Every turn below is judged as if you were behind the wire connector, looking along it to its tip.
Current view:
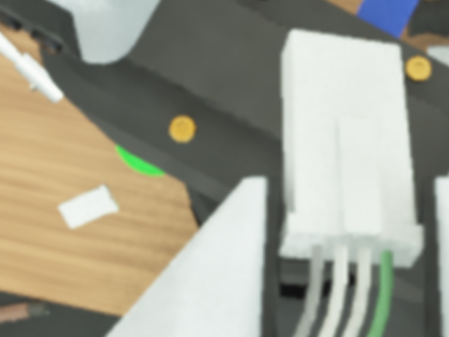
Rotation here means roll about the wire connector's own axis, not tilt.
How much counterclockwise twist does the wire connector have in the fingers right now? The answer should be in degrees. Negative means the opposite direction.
-16
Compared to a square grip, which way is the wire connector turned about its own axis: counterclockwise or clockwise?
clockwise
